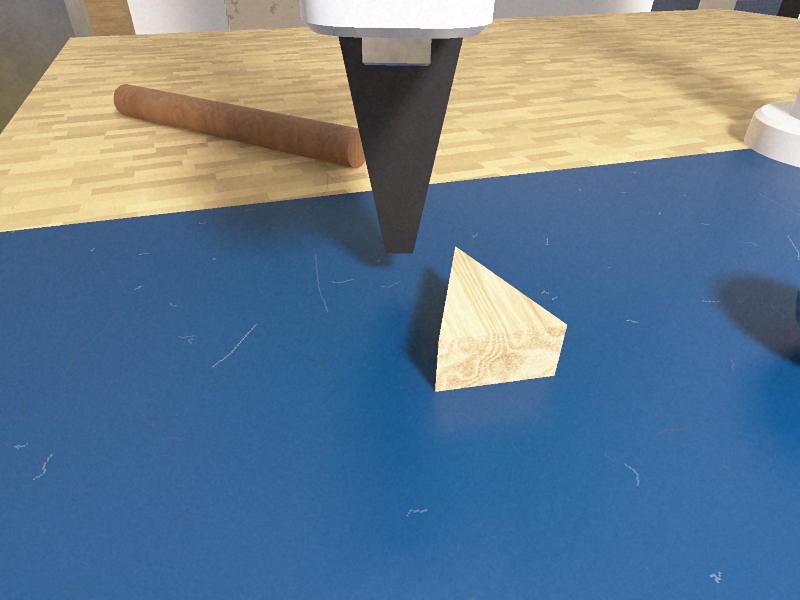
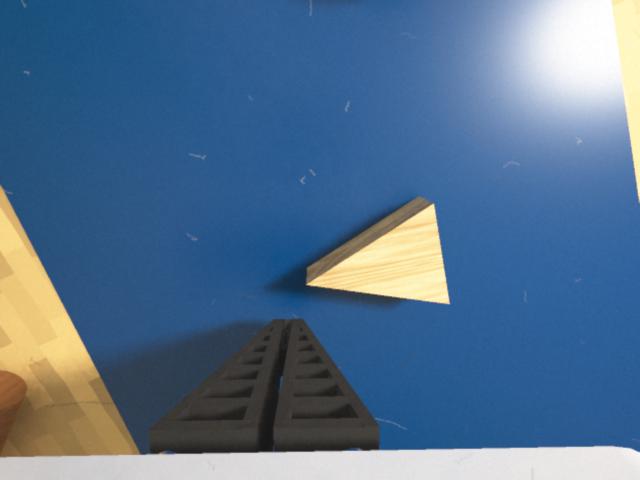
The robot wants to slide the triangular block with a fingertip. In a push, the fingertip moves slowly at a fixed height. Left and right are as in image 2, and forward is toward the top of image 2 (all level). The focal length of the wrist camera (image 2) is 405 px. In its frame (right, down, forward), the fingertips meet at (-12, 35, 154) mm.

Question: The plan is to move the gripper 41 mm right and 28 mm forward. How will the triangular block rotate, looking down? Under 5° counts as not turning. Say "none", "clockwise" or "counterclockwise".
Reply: clockwise

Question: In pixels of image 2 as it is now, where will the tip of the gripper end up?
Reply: (399, 259)
